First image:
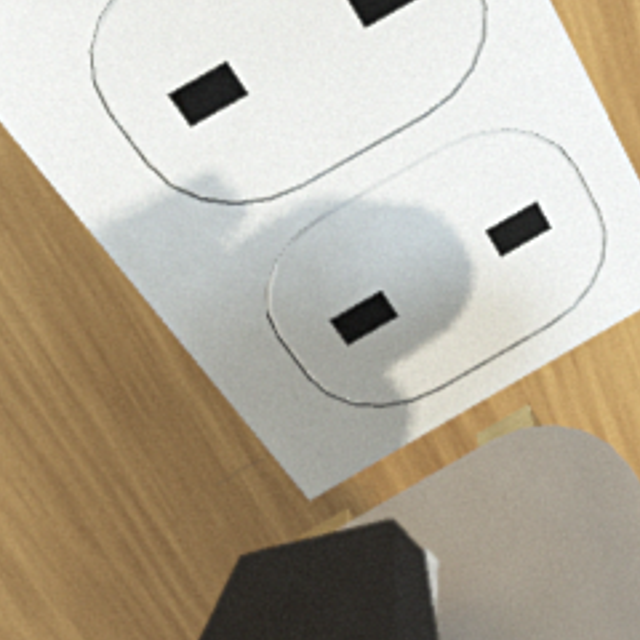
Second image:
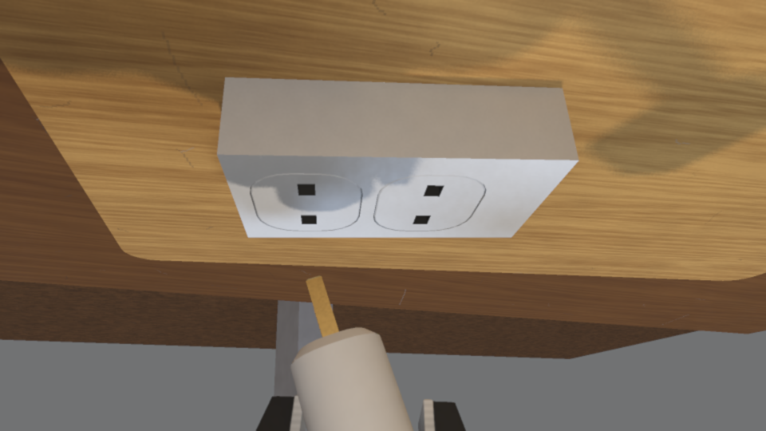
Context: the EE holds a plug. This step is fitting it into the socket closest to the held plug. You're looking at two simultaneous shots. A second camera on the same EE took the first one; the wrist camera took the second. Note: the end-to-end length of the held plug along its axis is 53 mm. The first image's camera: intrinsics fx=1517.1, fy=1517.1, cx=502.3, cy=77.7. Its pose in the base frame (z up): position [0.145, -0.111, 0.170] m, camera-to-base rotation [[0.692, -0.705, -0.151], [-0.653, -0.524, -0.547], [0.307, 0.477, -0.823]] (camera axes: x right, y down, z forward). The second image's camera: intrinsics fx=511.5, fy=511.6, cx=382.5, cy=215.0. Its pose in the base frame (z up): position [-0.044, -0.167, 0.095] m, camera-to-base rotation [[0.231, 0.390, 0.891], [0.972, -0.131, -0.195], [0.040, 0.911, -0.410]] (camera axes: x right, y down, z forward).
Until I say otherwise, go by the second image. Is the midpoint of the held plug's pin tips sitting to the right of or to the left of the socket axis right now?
Right
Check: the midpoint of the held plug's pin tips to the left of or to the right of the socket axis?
Right
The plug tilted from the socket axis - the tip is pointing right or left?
Left
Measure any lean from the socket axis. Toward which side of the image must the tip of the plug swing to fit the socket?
Right
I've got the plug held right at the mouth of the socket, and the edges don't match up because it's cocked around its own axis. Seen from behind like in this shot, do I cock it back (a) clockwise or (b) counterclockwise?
a
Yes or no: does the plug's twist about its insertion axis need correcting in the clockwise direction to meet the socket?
Yes
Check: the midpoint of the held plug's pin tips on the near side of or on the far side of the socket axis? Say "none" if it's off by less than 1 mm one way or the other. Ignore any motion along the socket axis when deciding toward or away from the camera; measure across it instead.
Near side
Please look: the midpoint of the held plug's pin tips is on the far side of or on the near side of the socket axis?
Near side
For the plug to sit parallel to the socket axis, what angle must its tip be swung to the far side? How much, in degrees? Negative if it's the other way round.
-5.6
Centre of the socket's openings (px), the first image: (441, 273)
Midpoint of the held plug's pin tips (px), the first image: (421, 483)
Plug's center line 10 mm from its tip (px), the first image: (426, 538)
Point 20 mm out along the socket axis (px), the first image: (490, 376)
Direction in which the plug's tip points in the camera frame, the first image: [-0.11, -0.29, 0.95]
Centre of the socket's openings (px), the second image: (307, 205)
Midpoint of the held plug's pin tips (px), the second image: (317, 295)
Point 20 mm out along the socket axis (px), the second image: (306, 265)
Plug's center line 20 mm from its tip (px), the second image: (339, 366)
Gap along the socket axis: 3.23 cm
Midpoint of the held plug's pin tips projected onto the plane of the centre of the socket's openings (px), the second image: (319, 190)
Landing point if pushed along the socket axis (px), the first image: (351, 298)
